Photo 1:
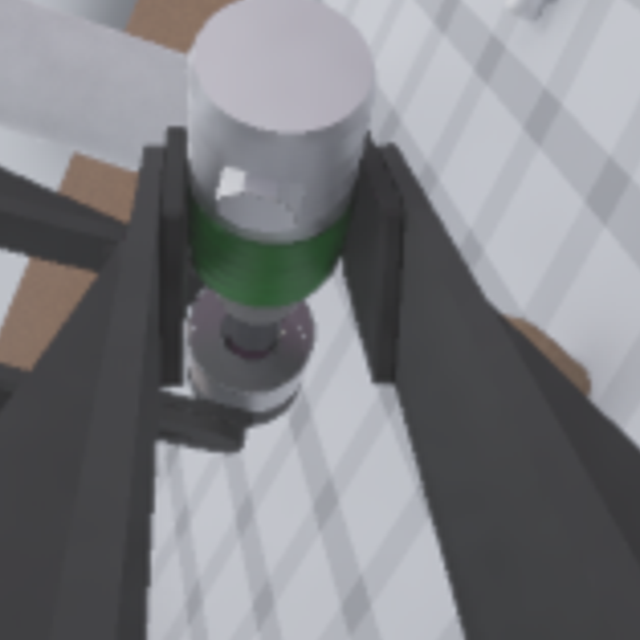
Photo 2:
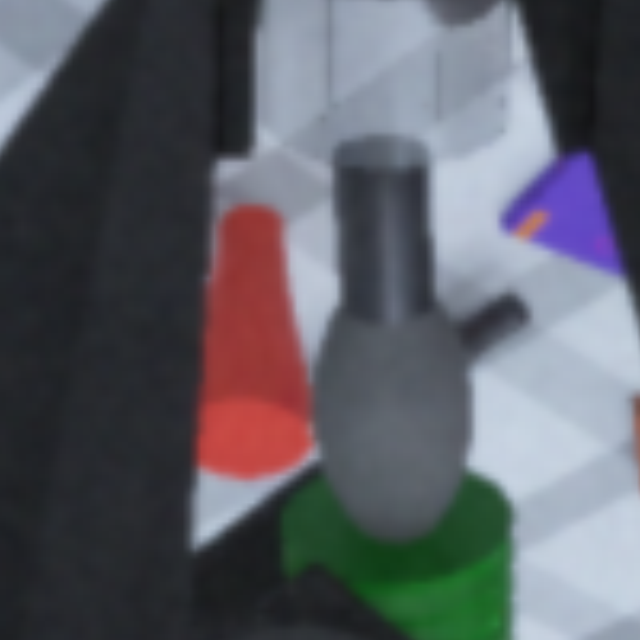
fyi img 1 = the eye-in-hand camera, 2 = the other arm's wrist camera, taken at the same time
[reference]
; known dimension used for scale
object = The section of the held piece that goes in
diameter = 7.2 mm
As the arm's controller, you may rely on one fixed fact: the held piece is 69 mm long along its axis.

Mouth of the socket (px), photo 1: (251, 331)
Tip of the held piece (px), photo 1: (254, 327)
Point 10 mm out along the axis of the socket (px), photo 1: (254, 310)
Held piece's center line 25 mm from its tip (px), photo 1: (262, 256)
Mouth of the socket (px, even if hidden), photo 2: (383, 119)
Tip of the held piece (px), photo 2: (380, 152)
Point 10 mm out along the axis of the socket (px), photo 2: (381, 243)
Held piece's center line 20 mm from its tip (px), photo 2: (391, 389)
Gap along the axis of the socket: 2.7 mm
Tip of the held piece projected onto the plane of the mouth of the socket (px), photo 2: (380, 117)
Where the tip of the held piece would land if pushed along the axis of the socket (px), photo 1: (253, 332)
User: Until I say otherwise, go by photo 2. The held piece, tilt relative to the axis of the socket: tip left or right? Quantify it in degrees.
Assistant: 3 degrees left
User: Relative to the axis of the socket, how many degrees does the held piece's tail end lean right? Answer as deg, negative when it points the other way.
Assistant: 3
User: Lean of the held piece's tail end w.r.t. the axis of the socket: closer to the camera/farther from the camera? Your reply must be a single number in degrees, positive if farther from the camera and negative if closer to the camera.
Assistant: -1
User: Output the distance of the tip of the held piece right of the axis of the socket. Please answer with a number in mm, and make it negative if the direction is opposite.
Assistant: -0.2
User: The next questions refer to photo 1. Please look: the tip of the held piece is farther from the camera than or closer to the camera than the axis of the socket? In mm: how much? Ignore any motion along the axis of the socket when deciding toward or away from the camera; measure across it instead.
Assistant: 0.2 mm closer
